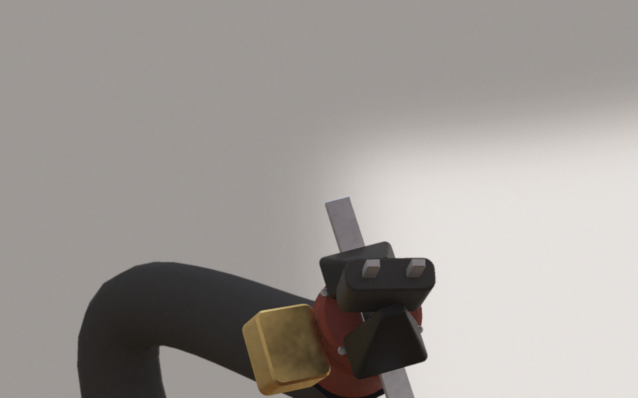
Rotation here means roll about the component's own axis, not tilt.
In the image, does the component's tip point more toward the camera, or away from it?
toward
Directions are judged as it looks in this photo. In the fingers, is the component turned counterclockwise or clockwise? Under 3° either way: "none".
clockwise
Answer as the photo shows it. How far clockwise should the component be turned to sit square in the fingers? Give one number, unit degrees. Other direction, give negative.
-14
